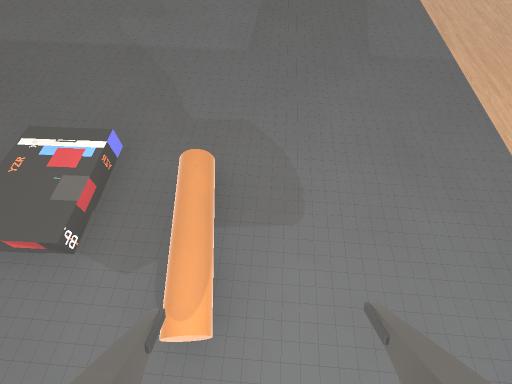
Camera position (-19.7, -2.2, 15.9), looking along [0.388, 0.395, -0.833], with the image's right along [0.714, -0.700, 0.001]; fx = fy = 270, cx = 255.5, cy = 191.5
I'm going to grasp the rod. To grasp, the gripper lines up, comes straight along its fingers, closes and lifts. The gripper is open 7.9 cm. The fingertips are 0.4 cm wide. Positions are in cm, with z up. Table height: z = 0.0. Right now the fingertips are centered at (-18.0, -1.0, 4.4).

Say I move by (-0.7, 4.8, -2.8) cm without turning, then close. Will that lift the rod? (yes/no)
yes

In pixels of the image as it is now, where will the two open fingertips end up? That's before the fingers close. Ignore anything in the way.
(119, 262) and (264, 258)

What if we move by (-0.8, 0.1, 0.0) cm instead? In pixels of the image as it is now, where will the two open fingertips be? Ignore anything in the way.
(145, 326) and (349, 320)

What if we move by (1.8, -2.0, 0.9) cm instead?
(230, 312) and (444, 305)

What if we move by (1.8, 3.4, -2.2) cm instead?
(169, 245) and (315, 241)

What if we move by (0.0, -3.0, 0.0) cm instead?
(213, 376) and (434, 368)

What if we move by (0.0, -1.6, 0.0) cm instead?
(190, 345) and (400, 338)

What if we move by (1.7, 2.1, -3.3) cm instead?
(185, 271) and (327, 267)

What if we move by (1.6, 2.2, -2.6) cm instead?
(181, 266) and (328, 262)

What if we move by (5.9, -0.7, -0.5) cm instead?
(279, 233) and (439, 228)
